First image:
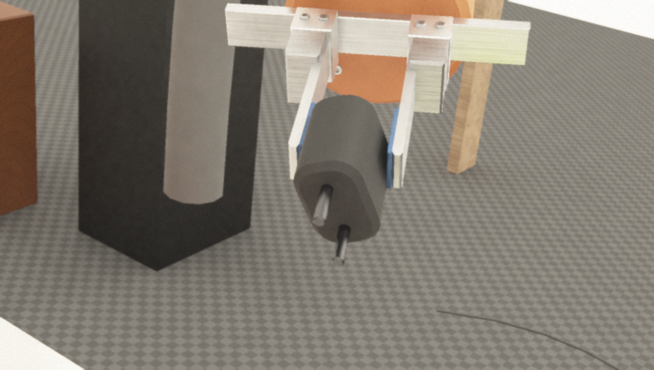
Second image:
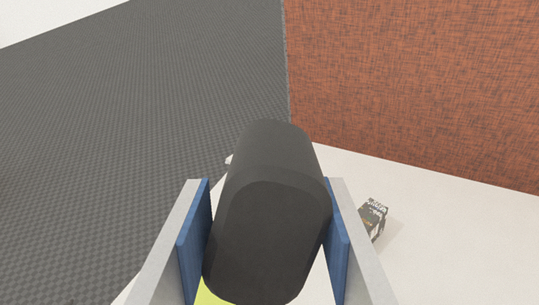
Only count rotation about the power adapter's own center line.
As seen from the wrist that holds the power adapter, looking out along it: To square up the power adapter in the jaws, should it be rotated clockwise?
No

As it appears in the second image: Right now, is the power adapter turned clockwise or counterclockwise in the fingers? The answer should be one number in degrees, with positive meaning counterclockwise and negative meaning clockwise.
-17

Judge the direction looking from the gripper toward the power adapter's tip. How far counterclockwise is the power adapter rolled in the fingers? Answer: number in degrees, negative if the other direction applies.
-17

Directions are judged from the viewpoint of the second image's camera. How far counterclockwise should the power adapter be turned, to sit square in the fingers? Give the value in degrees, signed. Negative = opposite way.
17
